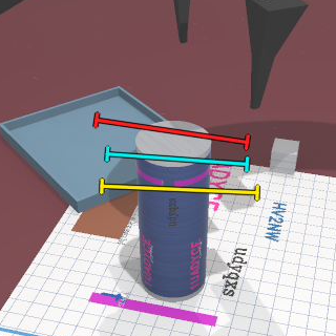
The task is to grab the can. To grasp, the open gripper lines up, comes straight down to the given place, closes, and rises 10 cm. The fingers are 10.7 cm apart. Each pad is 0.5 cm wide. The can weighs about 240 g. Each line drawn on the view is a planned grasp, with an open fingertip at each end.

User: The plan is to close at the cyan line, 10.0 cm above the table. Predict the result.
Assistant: It slips out as the fingers close.
